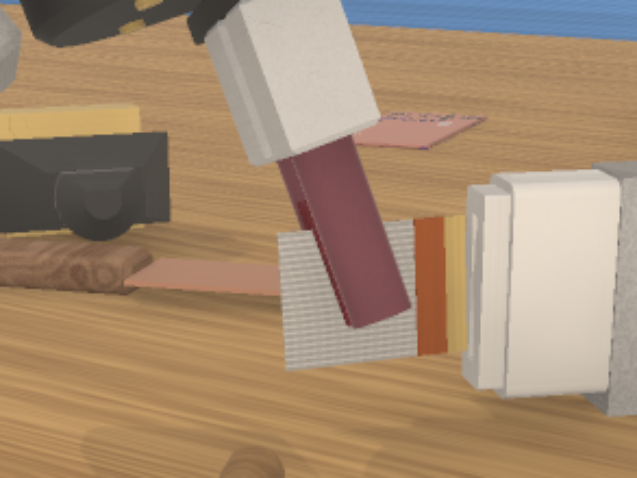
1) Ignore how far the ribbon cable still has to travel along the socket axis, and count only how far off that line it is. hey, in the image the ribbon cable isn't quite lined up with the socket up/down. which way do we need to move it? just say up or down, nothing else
down

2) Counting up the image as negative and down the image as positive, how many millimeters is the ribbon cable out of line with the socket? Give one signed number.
-1 mm

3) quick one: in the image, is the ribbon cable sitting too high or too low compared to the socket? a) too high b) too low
a

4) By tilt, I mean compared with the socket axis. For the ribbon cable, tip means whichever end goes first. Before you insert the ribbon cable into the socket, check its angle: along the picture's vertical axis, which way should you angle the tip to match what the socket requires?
Down

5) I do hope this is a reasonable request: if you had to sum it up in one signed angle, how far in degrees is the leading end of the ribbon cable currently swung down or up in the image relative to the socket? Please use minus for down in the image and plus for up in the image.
+3°

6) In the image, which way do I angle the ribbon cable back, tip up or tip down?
Tip down
